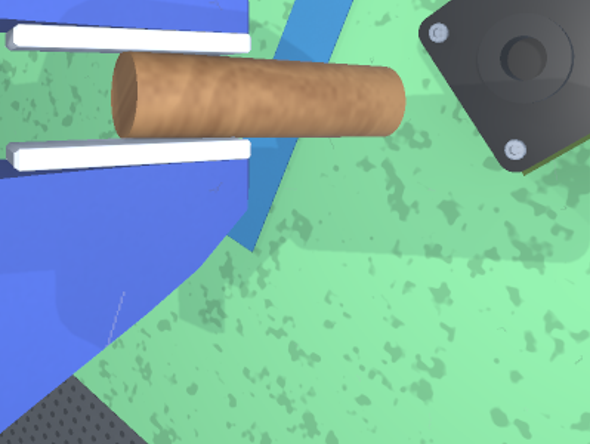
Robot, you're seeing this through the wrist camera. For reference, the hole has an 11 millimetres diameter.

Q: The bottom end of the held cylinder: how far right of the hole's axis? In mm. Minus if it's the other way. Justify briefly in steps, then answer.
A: Tip at (382, 101), hole at (523, 58)
Gap along the axis ≈ 74.6 mm
Pushed straight in, it lands at (493, 95)
Its miss has a component of 29.7 px left
Scale that way ≈ 4.19 px/mm
Offset = 29.7 / 4.19 = 7.1 mm
So: -7.1
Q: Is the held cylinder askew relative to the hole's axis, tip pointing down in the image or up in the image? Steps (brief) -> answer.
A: Tip at (382, 101)
30 mm back along its center line: (198, 96)
If it were straight, that would be at (283, 106)
The difference has a component of 8.4 px up in the image
At about 8.34 px/mm, that's 8.4 / 8.34 = 1.0 mm
Its tail end leans asin(1.0 / 30) = 2° that way, so its tip points down in the image
So: down
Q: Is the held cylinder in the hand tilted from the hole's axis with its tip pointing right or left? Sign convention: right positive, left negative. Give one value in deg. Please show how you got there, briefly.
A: Tip at (382, 101)
30 mm back along its center line: (198, 96)
If it were straight, that would be at (283, 106)
The difference has a component of 103.0 px left
At about 6.93 px/mm, that's 103.0 / 6.93 = 14.9 mm
Its tail end leans asin(14.9 / 30) = 30° that way, so its tip points right
So: 30
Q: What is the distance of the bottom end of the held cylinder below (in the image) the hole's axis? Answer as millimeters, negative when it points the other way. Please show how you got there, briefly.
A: Tip at (382, 101), hole at (523, 58)
Gap along the axis ≈ 74.6 mm
Pushed straight in, it lands at (493, 95)
Its miss has a component of 37.4 px down in the image
Scale that way ≈ 4.06 px/mm
Offset = 37.4 / 4.06 = 9.2 mm
So: 9.2
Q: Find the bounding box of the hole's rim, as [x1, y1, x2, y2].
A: [500, 35, 547, 80]
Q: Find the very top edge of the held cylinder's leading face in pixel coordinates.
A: (383, 66)
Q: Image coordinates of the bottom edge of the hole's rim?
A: (523, 80)
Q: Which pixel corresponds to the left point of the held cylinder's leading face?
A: (361, 101)
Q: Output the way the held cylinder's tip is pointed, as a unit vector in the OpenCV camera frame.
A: [0.86, 0.02, 0.51]
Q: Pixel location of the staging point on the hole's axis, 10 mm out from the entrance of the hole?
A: (515, 56)
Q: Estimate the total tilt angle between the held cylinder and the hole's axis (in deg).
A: 30 degrees
